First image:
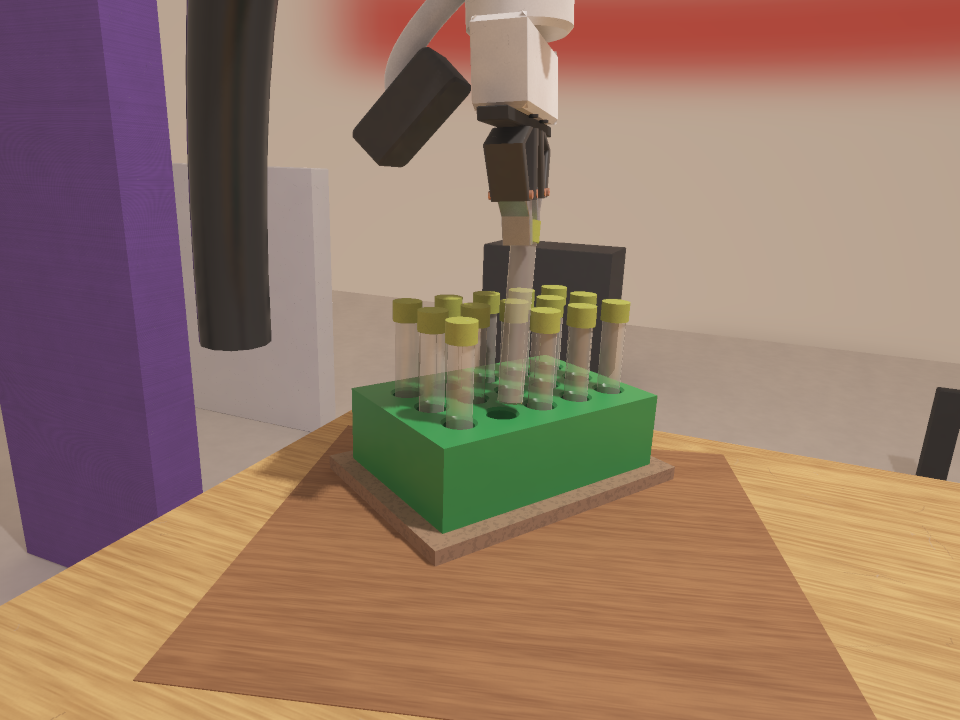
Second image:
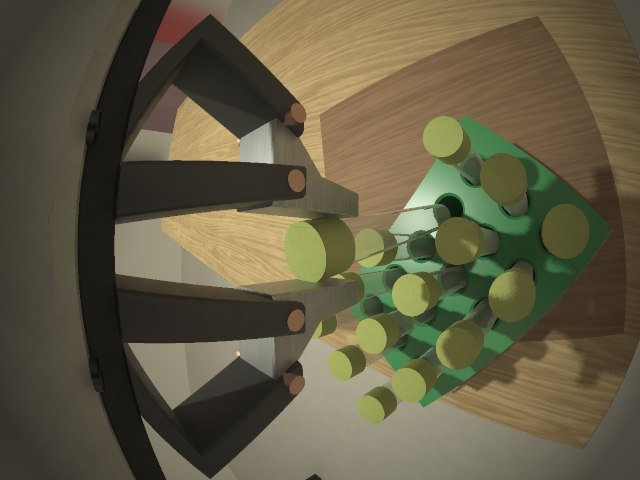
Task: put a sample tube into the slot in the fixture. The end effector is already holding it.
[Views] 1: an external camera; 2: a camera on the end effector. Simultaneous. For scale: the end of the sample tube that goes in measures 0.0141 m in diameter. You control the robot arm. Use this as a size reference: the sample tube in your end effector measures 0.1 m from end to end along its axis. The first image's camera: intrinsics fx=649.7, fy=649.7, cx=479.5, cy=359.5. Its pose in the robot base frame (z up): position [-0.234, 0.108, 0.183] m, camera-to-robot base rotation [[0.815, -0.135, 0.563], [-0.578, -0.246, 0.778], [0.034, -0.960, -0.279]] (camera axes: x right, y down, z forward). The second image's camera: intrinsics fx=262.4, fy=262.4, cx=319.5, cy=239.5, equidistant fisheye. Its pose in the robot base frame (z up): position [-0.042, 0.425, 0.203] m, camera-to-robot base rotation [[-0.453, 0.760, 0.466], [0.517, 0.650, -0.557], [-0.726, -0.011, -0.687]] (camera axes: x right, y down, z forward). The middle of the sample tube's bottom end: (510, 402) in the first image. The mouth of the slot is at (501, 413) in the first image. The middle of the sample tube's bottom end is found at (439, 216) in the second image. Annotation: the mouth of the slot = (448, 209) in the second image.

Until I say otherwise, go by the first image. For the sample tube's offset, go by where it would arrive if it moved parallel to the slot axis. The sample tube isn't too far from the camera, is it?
Yes, it is.
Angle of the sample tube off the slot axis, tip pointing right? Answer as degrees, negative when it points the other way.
-2
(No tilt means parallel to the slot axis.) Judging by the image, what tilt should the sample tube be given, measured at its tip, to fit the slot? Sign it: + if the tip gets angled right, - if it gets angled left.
2°
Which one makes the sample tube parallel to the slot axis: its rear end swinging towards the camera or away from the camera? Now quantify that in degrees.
10° towards
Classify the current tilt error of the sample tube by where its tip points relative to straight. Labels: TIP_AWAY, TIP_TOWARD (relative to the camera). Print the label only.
TIP_TOWARD
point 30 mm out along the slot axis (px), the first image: (503, 361)
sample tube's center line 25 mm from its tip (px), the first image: (513, 358)
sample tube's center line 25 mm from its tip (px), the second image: (422, 220)
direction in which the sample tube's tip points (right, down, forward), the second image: [0.72, -0.17, 0.68]
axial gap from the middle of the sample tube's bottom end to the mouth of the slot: 5.3 mm
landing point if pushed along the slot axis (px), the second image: (442, 216)
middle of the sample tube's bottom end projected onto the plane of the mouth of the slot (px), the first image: (509, 411)
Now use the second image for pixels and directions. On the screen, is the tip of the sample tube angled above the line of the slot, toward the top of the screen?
Yes
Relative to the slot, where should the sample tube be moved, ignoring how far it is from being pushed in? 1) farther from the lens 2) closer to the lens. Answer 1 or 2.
2
